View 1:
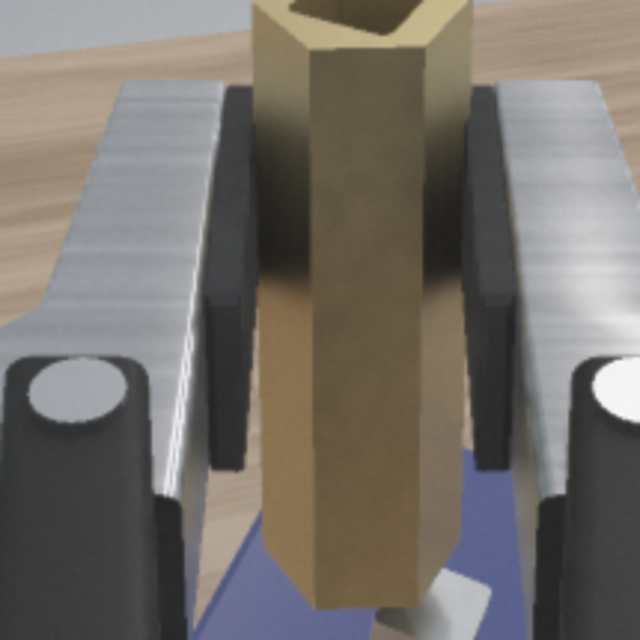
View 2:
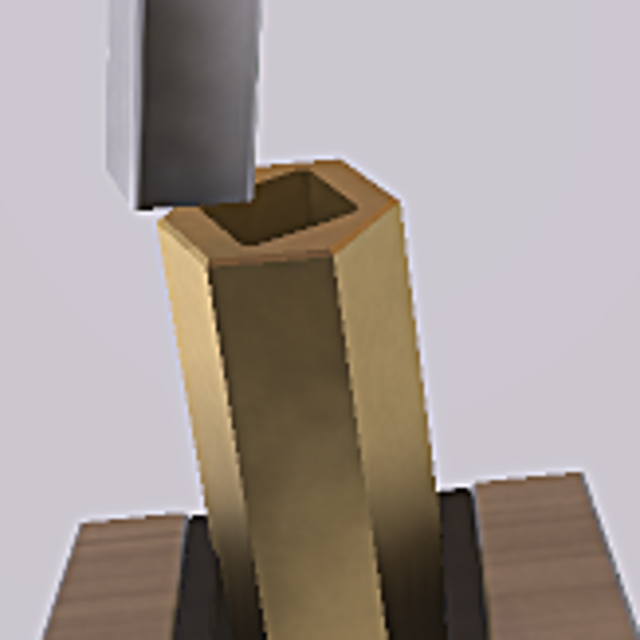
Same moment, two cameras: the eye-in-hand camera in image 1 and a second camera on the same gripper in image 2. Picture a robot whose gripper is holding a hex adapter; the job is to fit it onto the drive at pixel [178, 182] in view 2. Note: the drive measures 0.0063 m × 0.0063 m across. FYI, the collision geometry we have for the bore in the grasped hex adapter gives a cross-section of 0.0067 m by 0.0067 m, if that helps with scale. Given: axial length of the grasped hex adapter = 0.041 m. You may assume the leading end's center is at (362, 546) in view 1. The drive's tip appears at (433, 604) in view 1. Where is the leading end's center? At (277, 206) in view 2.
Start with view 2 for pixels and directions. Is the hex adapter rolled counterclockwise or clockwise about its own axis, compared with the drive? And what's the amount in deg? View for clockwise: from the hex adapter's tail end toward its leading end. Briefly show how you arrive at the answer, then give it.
Across its leading end, its midline runs from (179, 239) to (371, 175)
Matched to the drive, that would run from (174, 233) to (376, 180)
So it's rolled about 8° clockwise
Final answer: 8° clockwise
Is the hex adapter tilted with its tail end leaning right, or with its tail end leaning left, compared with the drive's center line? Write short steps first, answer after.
Leading end at (277, 206)
20 mm back along its center line: (324, 524)
If it were straight, that would be at (263, 536)
The difference has a component of 61.3 px right
At about 17.96 px/mm, that's 61.3 / 17.96 = 3.4 mm
Its tail end leans asin(3.4 / 20) = 10° that way, so its leading end points left
Final answer: right
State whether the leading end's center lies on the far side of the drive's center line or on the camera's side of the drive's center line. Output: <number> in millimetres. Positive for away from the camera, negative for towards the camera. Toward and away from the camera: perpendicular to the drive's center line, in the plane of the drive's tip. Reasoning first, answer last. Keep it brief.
View 2: leading end at (277, 206), drive at (178, 182)
View 1: leading end at (362, 546), drive at (433, 604)
Let g be the gap along the axis, d the offset away from view 2's camera, and s the offset to the right in view 2
s ≈ 5.2 mm
In view 2 it looks 1.2 mm out along the axis: 0.92 g - 0.38 d + 0.01 s = 1.2
In view 1 it looks 2.1 mm out along the axis: 0.69 g + 0.71 d - 0.14 s = 2.1
Solving: g = 2.1 mm, d = 2.0 mm
Final answer: 2.0
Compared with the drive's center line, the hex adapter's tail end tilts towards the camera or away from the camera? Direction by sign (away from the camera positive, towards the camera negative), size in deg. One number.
3
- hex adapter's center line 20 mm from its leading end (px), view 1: (362, 293)
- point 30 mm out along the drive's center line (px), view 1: (526, 239)
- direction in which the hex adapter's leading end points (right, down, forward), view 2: [-0.12, -0.92, -0.38]
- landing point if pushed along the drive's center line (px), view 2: (278, 171)
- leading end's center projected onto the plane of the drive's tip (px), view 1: (357, 568)
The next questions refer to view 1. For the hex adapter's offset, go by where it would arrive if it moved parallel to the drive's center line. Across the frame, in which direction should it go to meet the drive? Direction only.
right
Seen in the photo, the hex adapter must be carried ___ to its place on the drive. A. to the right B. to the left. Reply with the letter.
A
